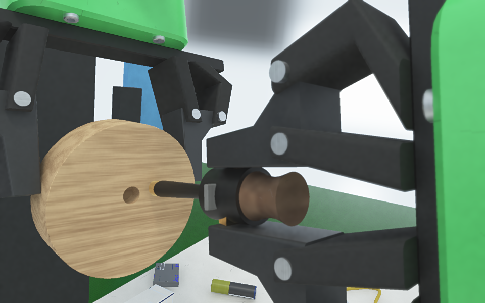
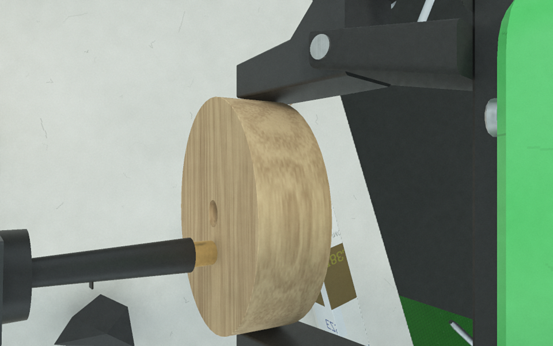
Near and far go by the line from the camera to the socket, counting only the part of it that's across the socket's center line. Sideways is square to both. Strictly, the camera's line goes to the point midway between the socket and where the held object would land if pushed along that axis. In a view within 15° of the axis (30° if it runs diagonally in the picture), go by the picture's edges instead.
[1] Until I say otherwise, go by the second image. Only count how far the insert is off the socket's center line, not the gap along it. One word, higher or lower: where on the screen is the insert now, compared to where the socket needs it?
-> lower

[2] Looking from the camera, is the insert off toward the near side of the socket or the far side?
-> Near side

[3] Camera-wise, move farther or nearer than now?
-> Farther

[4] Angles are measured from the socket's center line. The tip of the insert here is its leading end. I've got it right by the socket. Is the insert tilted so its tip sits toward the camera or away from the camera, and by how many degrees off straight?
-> Tip away from the camera, 11°
